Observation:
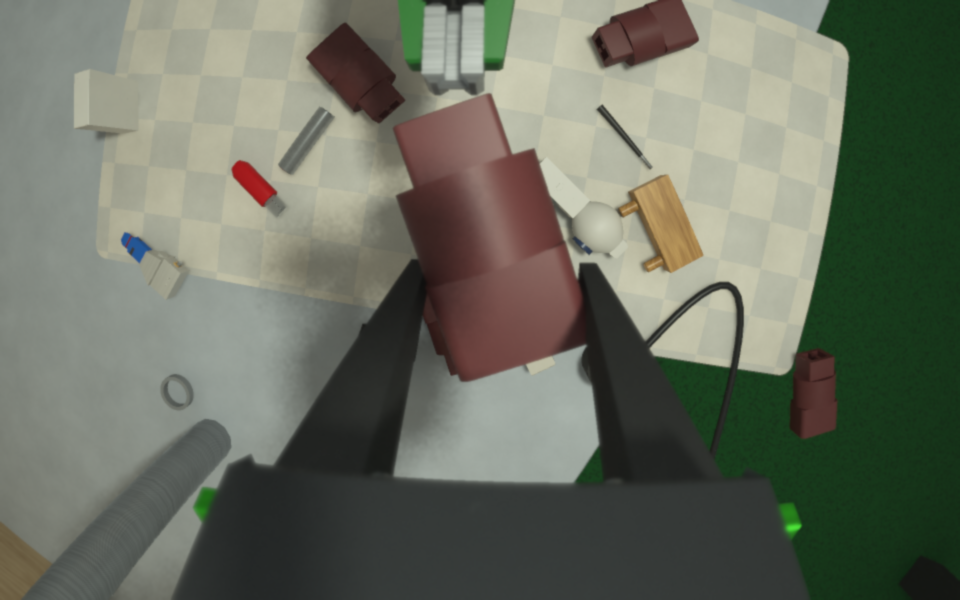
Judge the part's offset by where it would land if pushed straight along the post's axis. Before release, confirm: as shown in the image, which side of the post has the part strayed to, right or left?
Left
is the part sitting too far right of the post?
no
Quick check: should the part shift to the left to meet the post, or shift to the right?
It should shift to the right.
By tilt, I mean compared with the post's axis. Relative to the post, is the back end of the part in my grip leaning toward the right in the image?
Yes
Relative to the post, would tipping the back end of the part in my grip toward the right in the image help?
No
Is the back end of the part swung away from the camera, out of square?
Yes
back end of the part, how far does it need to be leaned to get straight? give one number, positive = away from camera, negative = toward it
-7°
